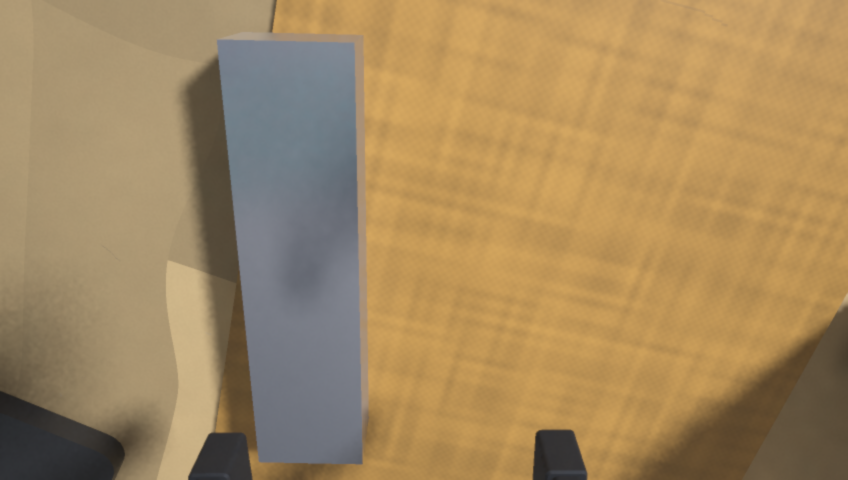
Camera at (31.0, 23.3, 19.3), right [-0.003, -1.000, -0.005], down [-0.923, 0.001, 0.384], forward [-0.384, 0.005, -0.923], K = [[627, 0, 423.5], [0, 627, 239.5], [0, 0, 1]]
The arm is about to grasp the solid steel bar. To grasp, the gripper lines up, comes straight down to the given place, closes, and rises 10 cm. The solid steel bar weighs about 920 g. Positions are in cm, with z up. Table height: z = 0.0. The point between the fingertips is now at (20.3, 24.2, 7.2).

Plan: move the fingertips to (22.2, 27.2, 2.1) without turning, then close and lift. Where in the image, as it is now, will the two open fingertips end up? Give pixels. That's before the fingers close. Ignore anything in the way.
(189, 290) and (413, 288)

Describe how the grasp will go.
It's held firmly, and lifts cleanly.

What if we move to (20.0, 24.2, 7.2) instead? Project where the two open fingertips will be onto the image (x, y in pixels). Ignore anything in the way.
(251, 468) and (532, 465)

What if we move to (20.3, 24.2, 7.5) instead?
(247, 466) and (535, 463)
